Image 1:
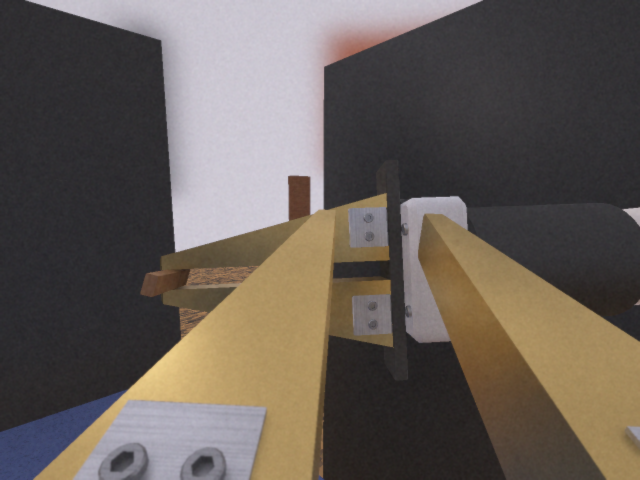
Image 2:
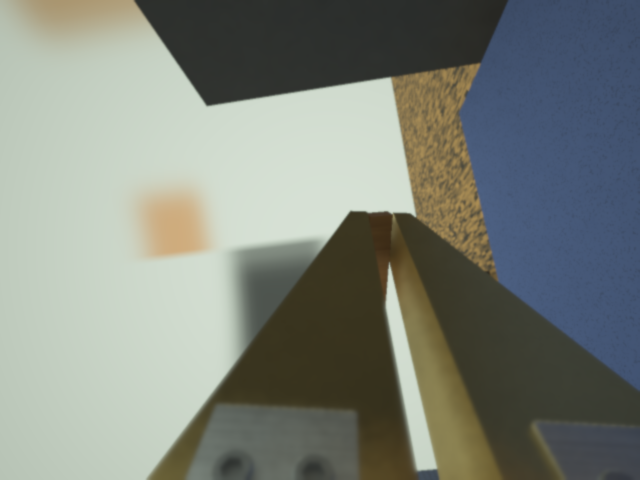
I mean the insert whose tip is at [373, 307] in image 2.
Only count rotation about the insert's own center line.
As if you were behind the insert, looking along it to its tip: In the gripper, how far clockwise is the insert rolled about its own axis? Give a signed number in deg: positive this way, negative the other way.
-18
